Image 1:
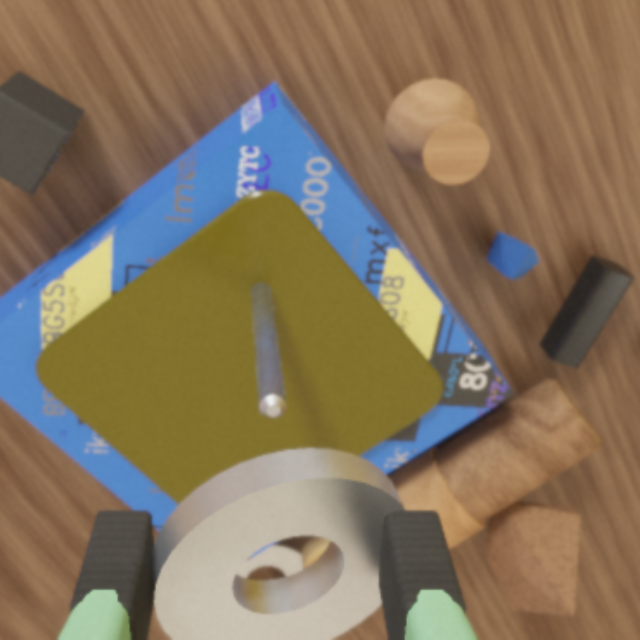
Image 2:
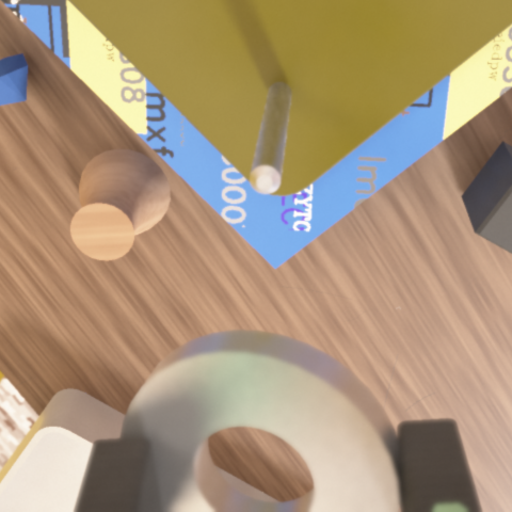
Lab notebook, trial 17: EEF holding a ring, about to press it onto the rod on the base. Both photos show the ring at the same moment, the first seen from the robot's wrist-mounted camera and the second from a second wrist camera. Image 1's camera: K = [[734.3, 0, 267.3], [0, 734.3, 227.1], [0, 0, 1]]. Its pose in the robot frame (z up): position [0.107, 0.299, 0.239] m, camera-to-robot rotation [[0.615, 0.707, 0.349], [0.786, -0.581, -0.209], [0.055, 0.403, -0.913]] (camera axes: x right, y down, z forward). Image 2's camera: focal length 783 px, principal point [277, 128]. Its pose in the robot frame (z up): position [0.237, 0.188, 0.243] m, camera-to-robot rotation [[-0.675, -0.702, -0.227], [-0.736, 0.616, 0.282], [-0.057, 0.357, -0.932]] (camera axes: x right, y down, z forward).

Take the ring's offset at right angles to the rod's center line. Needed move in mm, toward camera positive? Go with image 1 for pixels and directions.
-17 mm

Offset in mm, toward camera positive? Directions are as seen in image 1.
17 mm

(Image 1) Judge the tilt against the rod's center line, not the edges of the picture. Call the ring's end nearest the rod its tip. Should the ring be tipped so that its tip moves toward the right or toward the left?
Its tip should move toward the right.

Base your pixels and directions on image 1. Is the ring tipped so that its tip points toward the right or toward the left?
Its tip points toward the left.

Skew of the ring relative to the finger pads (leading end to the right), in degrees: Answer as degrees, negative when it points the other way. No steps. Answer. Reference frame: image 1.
-14

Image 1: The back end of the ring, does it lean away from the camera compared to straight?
Yes

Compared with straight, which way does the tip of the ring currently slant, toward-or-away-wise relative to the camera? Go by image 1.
Toward the camera
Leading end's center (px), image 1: [279, 542]
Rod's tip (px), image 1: [273, 410]
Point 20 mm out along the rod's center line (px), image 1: [279, 472]
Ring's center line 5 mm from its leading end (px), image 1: [287, 571]
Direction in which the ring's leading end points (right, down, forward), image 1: [-0.24, -0.47, 0.85]
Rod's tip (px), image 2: [264, 183]
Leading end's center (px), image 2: [264, 452]
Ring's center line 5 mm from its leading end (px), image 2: [254, 476]
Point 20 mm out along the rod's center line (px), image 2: [256, 231]
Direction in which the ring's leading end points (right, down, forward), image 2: [0.25, -0.28, 0.93]
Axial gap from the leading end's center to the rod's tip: 54 mm
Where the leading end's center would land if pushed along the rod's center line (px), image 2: [283, 257]
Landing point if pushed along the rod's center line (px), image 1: [262, 347]
